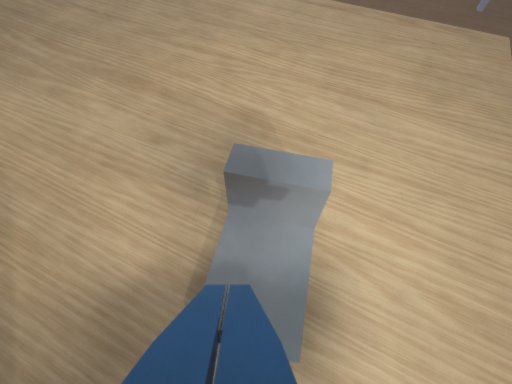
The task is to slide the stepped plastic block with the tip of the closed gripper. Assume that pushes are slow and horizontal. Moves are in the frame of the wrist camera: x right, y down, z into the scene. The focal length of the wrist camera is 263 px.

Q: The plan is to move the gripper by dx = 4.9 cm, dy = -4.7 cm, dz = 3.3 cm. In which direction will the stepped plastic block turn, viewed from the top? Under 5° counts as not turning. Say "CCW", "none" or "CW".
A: CCW

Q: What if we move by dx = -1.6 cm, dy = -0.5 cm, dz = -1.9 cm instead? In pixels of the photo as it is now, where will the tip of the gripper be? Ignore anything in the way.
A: (176, 293)

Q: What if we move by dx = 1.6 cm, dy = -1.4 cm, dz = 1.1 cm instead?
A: (265, 251)
